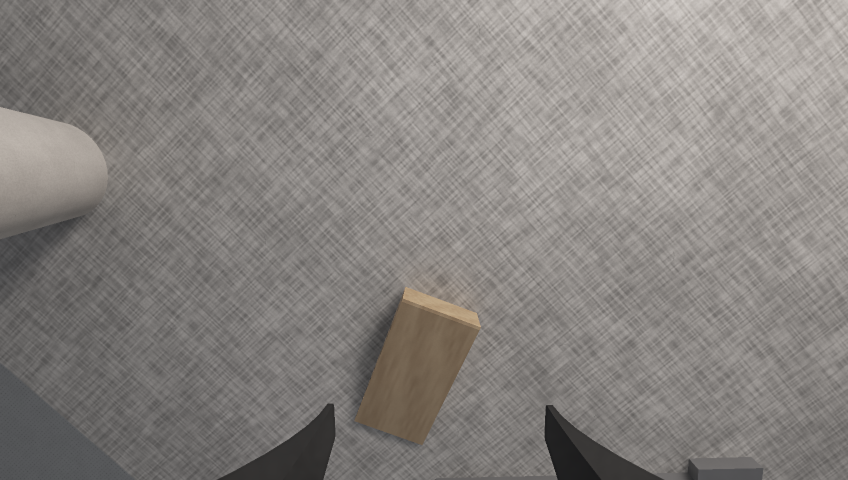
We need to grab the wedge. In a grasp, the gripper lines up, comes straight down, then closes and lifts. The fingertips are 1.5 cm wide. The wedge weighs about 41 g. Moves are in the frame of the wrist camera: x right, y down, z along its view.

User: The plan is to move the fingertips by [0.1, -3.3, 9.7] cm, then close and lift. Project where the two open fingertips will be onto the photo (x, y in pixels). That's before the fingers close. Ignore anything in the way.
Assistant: [370, 300] and [501, 300]

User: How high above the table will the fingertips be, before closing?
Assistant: 1.0 cm

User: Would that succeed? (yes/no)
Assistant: no

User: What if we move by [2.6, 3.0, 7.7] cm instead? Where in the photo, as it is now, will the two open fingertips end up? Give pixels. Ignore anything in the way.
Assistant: [409, 415] and [552, 416]

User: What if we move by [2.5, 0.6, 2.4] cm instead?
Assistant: [402, 411] and [586, 412]

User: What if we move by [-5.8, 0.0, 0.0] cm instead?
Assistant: [186, 419] and [395, 420]

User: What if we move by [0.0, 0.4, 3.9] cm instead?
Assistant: [351, 392] and [521, 393]

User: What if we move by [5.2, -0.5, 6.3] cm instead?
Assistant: [455, 361] and [608, 361]

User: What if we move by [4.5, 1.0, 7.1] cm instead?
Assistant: [442, 384] and [589, 384]

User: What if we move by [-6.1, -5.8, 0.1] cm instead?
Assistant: [181, 270] and [388, 270]
